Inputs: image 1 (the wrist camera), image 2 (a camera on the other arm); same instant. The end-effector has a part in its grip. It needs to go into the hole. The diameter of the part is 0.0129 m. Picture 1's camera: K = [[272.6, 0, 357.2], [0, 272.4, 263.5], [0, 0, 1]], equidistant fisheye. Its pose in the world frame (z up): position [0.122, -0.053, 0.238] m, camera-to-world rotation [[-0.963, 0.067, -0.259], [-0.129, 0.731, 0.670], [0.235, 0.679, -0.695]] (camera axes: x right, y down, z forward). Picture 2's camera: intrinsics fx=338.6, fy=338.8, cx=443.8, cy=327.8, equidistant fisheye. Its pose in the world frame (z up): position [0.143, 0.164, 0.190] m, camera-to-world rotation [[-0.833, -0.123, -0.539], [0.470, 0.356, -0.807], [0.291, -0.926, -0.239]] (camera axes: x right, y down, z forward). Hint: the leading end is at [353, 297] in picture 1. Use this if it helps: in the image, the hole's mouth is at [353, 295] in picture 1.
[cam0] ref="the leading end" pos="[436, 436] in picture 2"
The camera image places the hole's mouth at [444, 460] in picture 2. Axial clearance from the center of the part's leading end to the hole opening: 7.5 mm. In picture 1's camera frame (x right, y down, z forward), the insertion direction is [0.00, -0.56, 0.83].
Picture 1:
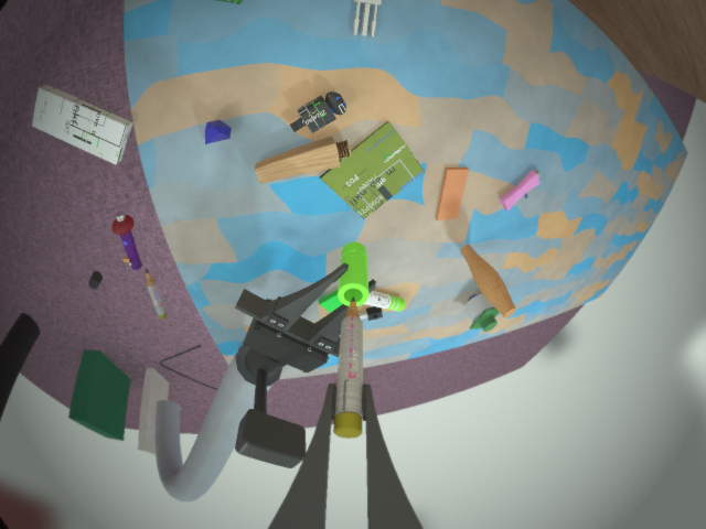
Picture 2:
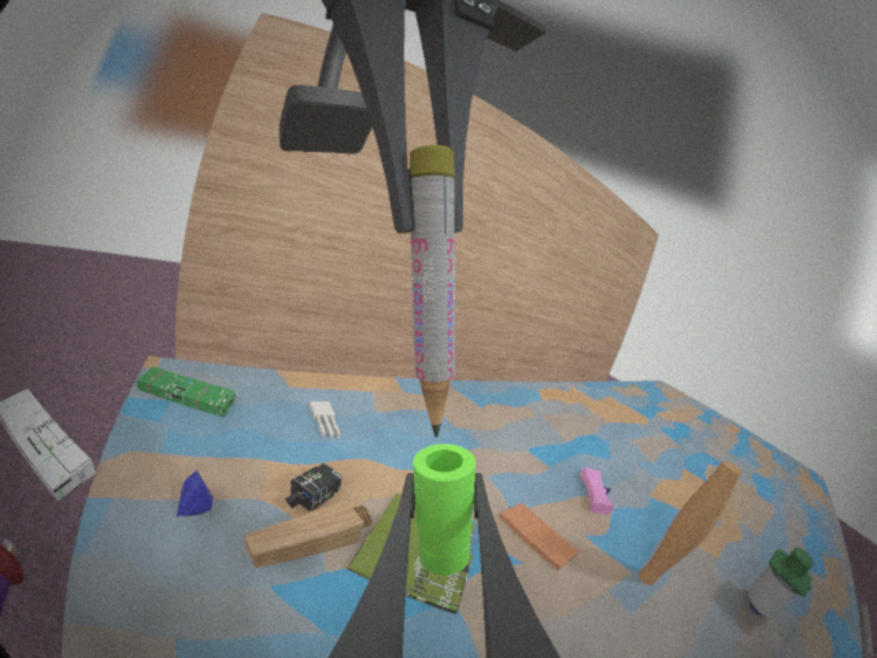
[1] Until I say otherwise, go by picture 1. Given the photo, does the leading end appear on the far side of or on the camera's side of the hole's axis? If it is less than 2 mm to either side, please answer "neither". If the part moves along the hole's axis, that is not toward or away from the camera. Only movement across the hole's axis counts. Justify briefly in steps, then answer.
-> Picture 1: leading end at [353, 297], hole at [353, 295]
Picture 2: leading end at [436, 436], hole at [444, 460]
Let g be the gap along the axis, d the offset away from picture 1's camera, and s the offset to the right in picture 1
s ≈ 0.1 mm
In picture 1 it looks 1.2 mm out along the axis: 0.66 g + 0.75 d = 1.2
In picture 2 it looks 8.5 mm out along the axis: 0.8 g - 0.5 d + 0.34 s = 8.5
Solving: g = 7.5 mm, d = -5.0 mm
So: Camera's side
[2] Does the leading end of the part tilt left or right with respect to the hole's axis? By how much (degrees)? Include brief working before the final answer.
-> Leading end at [353, 297]
50 mm back along its center line: [350, 358]
If it were straight, that would be at [352, 358]
The difference has a component of 1.3 px left
At about 1.88 px/mm, that's 1.3 / 1.88 = 0.7 mm
Its rear end leans asin(0.7 / 50) = 1° that way, so its leading end points right
So: 1° right
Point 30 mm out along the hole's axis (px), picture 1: [352, 327]
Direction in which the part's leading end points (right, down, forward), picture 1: [0.02, -0.56, 0.83]
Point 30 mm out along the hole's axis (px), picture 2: [444, 382]
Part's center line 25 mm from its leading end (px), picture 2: [434, 370]
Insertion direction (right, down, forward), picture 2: [0.00, 0.97, 0.25]
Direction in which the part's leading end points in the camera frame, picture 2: [0.01, 0.97, 0.26]
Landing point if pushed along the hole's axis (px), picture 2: [436, 453]
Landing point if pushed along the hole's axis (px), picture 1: [353, 290]
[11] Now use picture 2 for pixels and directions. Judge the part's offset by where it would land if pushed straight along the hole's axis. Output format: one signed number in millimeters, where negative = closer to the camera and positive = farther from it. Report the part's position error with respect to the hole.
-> 4.2
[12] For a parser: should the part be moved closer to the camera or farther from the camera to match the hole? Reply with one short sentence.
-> It should be moved closer to the camera.
